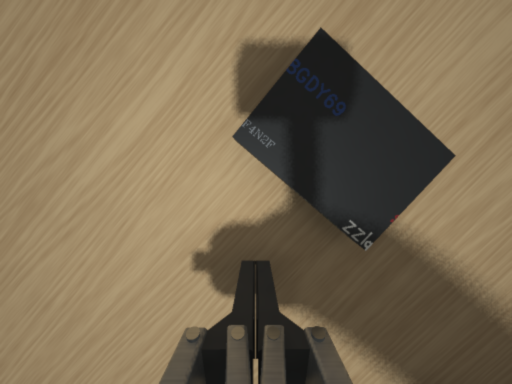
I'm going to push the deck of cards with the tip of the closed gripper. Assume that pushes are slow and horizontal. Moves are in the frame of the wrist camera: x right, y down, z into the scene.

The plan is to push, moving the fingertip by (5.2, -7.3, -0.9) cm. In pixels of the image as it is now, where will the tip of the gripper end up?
(360, 137)

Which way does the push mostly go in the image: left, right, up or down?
up

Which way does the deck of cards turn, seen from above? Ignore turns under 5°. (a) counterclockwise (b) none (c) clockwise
a
